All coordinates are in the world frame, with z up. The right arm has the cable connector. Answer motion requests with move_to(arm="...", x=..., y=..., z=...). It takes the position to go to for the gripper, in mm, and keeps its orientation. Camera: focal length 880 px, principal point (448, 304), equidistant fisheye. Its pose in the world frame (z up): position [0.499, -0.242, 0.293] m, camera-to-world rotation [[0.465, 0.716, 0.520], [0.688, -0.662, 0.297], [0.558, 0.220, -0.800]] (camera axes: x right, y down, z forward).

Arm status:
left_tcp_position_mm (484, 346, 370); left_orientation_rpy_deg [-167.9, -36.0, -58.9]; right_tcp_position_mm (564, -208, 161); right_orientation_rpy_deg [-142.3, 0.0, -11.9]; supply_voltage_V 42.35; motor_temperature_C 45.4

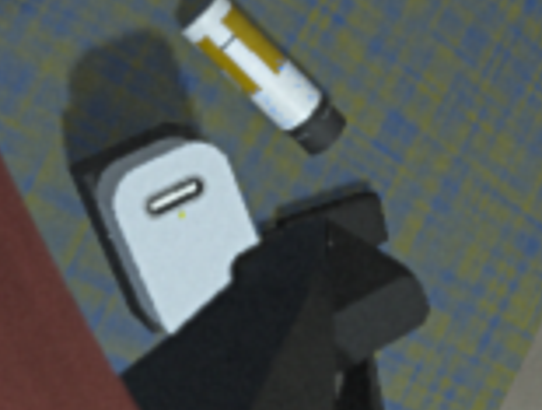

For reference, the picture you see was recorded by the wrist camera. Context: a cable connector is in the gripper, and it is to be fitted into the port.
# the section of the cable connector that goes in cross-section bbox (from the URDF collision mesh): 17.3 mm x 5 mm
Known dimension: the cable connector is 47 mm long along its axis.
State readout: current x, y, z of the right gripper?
(564, -208, 161)
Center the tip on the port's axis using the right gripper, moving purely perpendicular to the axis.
move_to(arm="right", x=566, y=-204, z=161)
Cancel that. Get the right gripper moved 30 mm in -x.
move_to(arm="right", x=534, y=-208, z=161)
